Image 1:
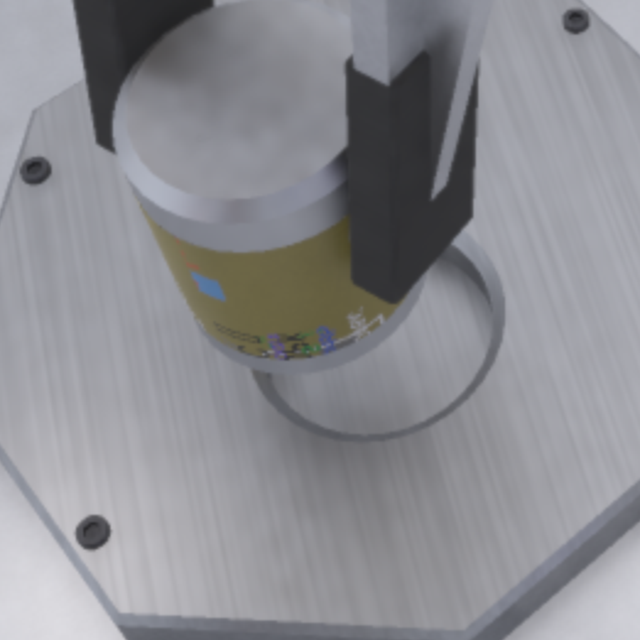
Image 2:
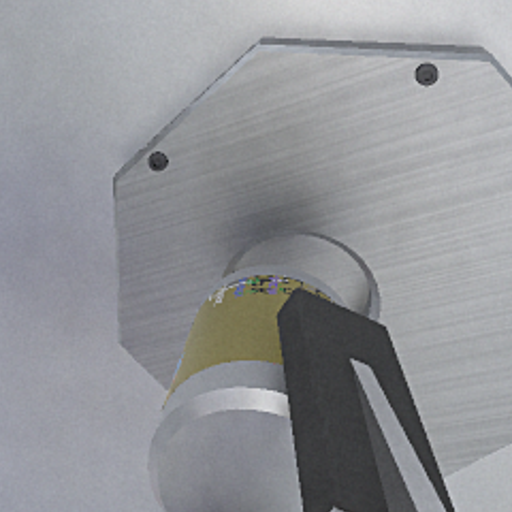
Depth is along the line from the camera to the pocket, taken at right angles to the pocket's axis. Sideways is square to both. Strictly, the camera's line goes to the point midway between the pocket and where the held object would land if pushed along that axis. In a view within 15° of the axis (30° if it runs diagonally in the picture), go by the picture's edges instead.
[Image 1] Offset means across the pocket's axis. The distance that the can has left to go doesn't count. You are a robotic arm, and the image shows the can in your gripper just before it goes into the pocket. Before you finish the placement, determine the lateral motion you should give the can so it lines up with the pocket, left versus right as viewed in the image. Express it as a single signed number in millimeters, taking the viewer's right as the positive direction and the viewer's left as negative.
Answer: +7 mm
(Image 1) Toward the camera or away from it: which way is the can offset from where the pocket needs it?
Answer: Toward
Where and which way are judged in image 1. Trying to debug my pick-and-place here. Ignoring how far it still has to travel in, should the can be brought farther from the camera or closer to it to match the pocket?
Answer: Farther
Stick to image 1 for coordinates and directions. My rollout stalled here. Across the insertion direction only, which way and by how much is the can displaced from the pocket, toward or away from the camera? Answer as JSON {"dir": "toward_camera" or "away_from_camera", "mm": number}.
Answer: {"dir": "toward_camera", "mm": 1}
